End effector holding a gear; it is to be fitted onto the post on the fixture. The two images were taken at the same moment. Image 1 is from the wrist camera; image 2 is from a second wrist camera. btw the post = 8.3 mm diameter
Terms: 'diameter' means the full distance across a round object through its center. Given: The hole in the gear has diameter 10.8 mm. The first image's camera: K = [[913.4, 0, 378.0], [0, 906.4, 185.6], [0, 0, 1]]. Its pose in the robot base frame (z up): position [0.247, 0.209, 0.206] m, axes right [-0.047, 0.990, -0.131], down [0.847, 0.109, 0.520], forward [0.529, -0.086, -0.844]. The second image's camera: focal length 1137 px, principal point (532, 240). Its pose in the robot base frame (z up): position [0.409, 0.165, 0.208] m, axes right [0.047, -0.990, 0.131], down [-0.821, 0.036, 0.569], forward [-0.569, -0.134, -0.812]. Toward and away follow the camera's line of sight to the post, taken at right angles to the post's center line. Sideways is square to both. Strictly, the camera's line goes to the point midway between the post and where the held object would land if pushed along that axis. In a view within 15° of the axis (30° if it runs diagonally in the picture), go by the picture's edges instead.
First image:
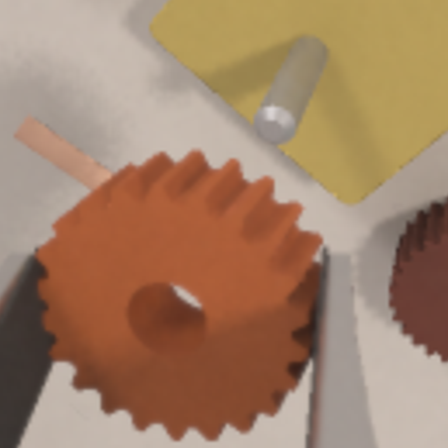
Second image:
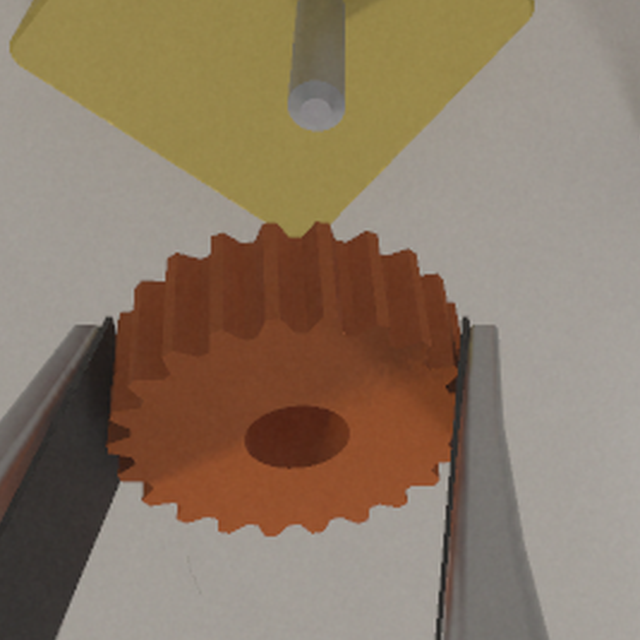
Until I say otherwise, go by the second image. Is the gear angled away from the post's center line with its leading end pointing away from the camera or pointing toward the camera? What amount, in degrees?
toward, 9 degrees

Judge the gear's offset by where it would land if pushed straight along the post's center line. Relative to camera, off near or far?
Far

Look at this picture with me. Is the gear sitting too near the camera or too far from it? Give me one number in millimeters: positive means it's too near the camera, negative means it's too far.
-2.9 mm

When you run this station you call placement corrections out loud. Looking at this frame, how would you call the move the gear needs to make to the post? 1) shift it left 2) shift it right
2

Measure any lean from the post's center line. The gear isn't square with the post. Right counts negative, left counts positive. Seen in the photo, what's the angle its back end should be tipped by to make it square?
5°

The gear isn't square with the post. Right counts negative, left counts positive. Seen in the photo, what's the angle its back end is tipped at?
-5°
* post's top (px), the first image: (272, 130)
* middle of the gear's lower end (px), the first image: (204, 275)
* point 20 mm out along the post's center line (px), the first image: (244, 185)
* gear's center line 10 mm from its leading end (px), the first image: (176, 309)
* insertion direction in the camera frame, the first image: [0.13, -0.52, 0.84]
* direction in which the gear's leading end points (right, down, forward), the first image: [0.19, -0.36, 0.91]
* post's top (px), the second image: (316, 112)
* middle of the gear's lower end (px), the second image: (292, 343)
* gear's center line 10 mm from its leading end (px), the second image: (296, 415)
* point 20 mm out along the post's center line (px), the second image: (312, 185)
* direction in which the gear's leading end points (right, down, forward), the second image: [-0.19, -0.70, 0.69]
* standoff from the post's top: 48.4 mm
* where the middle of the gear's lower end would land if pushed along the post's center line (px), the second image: (305, 129)
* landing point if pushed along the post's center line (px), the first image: (280, 118)

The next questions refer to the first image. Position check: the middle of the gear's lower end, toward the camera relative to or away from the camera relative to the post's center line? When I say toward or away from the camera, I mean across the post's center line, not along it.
toward
